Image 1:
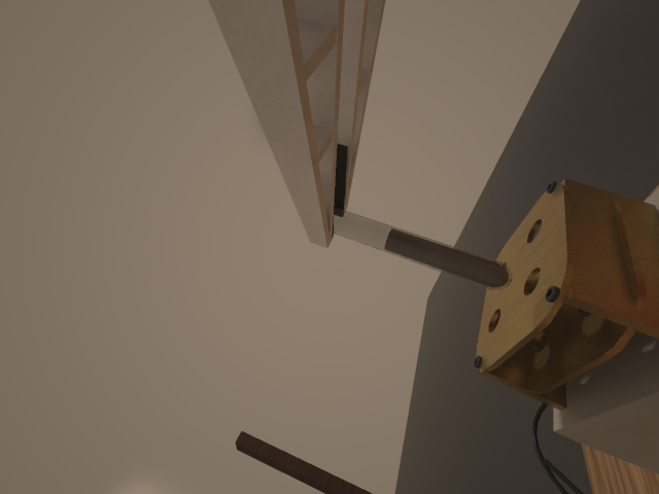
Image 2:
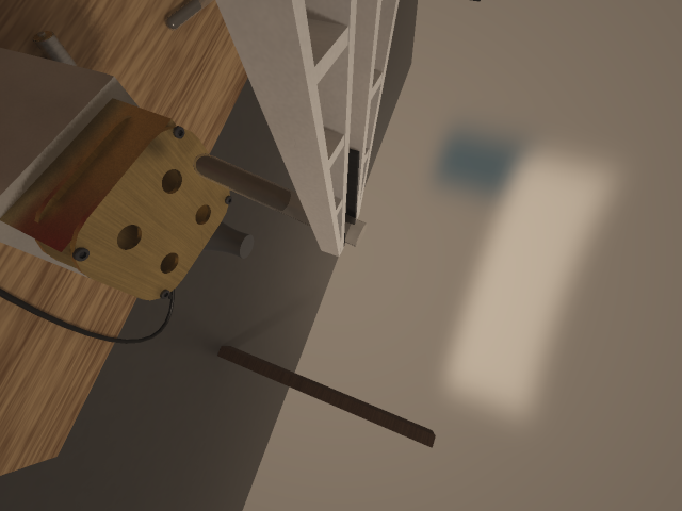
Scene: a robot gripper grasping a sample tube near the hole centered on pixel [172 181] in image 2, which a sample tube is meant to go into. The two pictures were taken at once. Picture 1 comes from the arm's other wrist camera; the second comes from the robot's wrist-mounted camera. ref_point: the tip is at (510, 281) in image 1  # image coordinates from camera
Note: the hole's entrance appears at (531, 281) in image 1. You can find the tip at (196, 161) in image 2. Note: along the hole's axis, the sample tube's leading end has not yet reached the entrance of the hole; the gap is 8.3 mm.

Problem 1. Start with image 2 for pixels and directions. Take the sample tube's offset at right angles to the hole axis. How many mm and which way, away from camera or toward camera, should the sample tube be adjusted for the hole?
1.6 mm away from the camera.

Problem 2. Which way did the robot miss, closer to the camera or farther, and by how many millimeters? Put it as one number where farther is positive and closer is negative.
-1.6 mm

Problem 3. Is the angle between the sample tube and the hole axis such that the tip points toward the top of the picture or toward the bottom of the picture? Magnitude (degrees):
3° up

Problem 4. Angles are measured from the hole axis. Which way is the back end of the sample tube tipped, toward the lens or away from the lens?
Away from the lens

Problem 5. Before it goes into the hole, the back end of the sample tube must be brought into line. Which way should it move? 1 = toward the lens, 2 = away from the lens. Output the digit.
1

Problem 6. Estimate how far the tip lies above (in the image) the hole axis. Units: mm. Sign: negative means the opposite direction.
10.0

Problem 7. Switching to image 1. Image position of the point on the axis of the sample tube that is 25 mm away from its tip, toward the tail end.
(424, 251)

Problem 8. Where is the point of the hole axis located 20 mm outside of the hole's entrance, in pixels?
(466, 257)

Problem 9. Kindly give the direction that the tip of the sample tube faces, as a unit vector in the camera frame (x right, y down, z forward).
[0.89, 0.34, -0.30]

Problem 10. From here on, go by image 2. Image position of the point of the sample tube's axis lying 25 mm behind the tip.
(256, 188)

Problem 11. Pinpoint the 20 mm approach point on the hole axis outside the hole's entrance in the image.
(216, 199)

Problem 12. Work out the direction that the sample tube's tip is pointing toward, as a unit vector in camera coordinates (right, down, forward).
[-0.89, -0.41, 0.17]

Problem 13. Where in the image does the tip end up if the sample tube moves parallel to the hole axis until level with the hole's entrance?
(178, 154)

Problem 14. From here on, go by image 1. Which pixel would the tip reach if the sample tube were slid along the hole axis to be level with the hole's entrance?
(541, 292)
